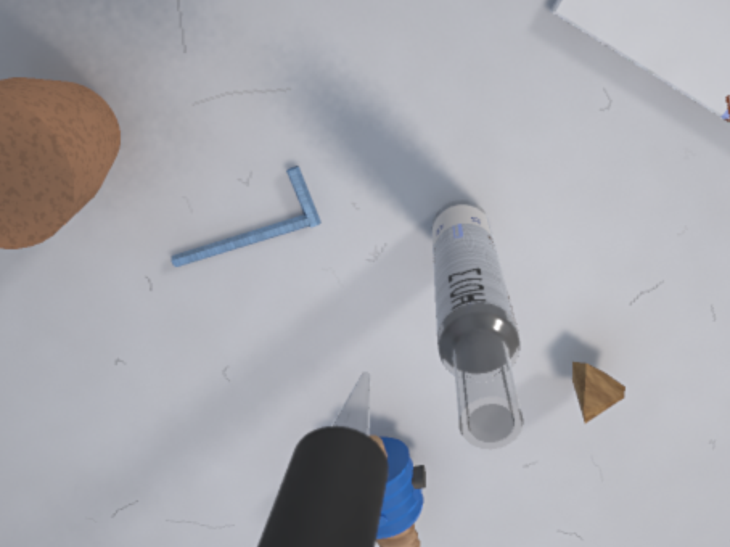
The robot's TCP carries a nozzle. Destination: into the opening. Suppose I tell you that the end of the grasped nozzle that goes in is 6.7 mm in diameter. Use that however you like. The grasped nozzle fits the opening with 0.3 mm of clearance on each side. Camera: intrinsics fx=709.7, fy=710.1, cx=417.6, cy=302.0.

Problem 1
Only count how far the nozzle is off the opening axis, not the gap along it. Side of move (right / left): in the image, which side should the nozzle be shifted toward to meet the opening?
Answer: Right
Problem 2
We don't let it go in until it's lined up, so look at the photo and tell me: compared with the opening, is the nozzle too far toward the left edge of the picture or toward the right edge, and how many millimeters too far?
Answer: Toward the left edge, 18.9 mm
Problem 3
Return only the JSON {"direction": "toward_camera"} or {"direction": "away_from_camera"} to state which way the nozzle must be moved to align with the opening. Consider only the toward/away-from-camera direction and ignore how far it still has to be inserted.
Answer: {"direction": "away_from_camera"}
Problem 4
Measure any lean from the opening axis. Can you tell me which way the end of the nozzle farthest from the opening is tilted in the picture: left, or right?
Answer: Left
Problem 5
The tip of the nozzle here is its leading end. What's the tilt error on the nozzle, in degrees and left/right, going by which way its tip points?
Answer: 4.9° right
